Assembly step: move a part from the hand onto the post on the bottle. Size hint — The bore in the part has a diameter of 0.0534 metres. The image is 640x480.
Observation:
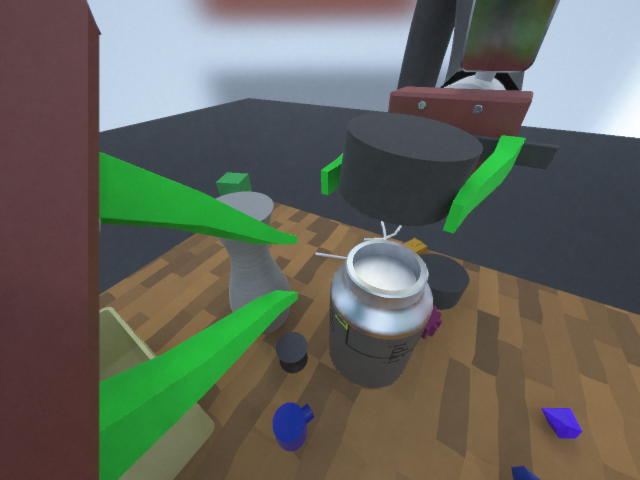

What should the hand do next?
Tilt the part's top 6 degrees to the left, pivoting on its bottom. Shift the part 5 mm to the right. Then guide it straight on.
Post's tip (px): (385,264)
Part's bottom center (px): (393,191)
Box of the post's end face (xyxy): [347, 239, 426, 295]
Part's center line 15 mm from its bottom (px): (402,163)
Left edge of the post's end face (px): (348,255)
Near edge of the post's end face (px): (380,293)
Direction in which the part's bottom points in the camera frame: [-0.07, 0.73, 0.68]
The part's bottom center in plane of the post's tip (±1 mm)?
No
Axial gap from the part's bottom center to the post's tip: 51 mm
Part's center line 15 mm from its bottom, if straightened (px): (398,162)
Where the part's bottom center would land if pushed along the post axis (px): (378,262)
